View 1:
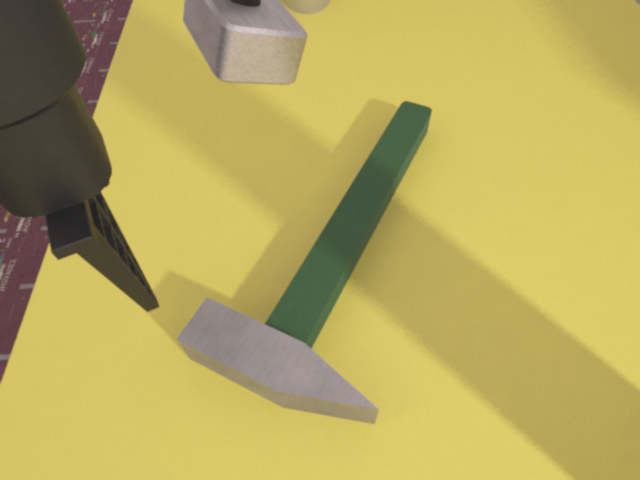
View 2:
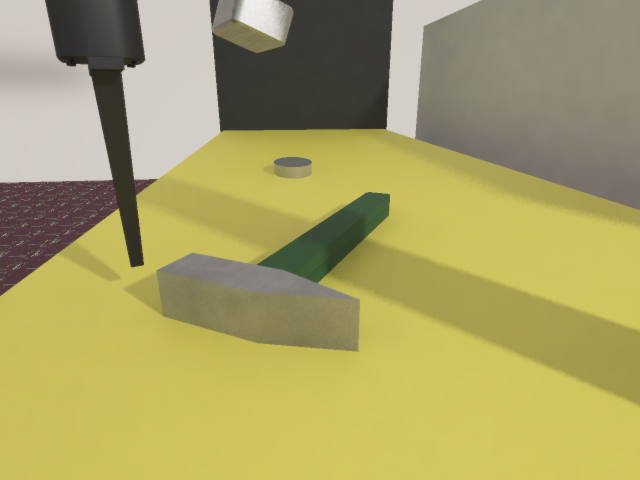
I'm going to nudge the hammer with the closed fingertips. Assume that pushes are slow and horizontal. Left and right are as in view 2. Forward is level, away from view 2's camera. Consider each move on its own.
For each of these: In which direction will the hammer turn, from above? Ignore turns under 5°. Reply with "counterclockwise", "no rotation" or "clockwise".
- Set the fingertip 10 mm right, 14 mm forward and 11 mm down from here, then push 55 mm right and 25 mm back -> no rotation
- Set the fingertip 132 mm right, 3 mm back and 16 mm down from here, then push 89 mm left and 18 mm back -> counterclockwise
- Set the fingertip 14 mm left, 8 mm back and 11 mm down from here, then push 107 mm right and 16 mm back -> counterclockwise
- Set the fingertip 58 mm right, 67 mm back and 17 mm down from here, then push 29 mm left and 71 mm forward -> clockwise
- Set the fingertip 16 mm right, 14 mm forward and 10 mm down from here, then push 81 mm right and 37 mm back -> no rotation
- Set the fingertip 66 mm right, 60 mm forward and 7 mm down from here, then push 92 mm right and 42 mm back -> clockwise
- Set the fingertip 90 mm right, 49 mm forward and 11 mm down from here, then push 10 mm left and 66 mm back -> clockwise
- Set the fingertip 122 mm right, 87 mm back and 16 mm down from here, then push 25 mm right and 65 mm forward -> counterclockwise
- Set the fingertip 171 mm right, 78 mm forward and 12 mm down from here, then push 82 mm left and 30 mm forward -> counterclockwise
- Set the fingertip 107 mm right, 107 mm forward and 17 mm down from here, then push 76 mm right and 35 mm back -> clockwise
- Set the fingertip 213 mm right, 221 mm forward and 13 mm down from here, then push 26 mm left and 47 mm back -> no rotation
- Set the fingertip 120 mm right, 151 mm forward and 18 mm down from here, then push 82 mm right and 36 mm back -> clockwise
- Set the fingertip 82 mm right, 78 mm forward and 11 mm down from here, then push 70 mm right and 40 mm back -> clockwise
